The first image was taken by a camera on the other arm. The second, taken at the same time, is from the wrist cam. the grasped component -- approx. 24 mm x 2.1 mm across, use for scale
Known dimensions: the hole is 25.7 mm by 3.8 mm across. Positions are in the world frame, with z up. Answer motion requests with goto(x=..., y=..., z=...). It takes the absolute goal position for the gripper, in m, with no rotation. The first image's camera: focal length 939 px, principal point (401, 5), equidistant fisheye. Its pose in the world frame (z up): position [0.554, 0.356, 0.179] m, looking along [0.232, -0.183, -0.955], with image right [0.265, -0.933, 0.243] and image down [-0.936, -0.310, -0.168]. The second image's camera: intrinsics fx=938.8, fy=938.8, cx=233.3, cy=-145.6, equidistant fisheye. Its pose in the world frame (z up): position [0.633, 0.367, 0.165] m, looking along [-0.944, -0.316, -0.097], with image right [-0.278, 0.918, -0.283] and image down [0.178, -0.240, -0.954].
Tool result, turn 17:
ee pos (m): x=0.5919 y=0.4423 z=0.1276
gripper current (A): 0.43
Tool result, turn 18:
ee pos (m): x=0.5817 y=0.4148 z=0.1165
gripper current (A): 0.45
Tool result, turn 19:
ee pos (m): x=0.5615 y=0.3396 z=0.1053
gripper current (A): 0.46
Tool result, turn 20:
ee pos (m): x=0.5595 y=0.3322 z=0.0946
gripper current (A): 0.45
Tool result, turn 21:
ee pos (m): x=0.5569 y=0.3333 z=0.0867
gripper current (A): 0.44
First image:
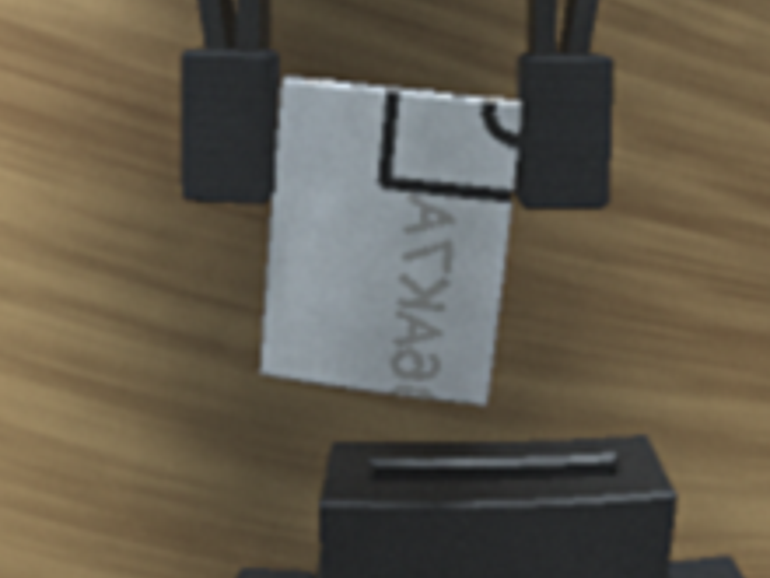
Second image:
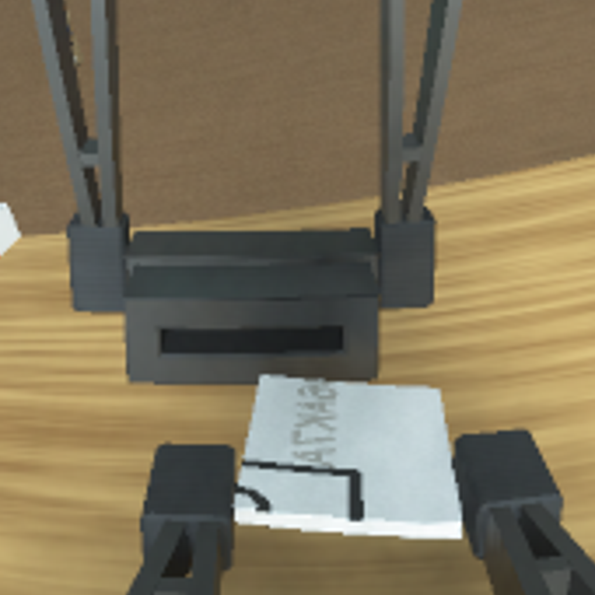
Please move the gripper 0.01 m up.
goto(x=0.5569, y=0.3333, z=0.0967)

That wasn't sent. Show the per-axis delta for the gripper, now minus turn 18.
x=-0.0248 y=-0.0815 z=-0.0298

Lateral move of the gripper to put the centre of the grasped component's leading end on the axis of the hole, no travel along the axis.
goto(x=0.5594, y=0.3220, z=0.0936)
